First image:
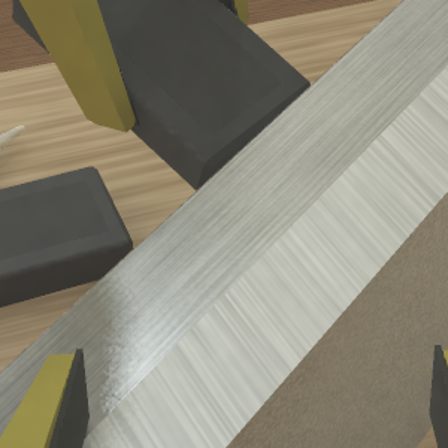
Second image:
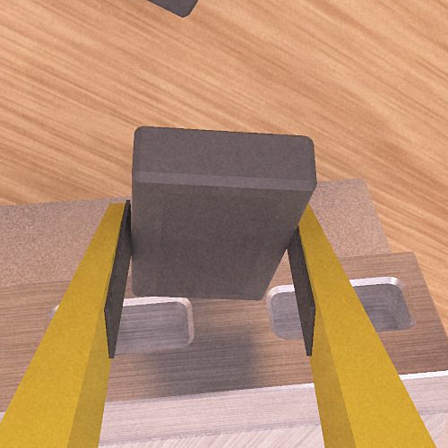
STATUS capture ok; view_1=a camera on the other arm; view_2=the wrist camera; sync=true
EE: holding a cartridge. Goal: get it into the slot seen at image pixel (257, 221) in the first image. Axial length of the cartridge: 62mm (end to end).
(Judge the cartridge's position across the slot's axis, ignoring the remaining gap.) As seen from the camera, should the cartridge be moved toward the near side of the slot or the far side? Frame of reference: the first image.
near
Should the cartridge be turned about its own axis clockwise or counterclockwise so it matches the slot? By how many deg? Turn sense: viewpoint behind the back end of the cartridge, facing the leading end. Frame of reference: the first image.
4° counterclockwise
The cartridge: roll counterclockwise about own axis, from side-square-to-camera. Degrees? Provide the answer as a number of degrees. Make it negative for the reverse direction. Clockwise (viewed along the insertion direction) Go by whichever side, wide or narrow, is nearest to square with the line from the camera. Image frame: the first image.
34
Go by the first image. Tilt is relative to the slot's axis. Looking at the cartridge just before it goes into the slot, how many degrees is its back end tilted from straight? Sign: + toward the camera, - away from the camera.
+9°
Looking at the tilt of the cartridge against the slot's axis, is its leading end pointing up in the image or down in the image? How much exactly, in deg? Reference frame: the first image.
16° down
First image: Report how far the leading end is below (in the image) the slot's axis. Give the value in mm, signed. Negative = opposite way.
-15
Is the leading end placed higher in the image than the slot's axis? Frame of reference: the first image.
Yes
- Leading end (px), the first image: (258,140)
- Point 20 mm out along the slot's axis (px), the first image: (179,181)
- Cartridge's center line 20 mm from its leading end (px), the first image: (194,82)
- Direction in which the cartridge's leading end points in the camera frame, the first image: [0.72, 0.68, -0.14]
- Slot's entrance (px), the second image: (119,326)
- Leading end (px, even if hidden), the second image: (198,278)
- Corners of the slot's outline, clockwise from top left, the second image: (51,309), (186,297), (190,344), (46,357)
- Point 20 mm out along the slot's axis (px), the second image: (110,280)
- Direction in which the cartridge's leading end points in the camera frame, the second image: [-0.11, 0.47, 0.87]
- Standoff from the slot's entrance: 16 mm
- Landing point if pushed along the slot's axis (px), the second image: (200,313)
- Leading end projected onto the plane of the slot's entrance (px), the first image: (317,168)
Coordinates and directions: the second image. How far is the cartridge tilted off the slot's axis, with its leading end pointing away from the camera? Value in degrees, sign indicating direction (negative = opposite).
18
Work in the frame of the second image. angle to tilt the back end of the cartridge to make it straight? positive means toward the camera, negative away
-18°
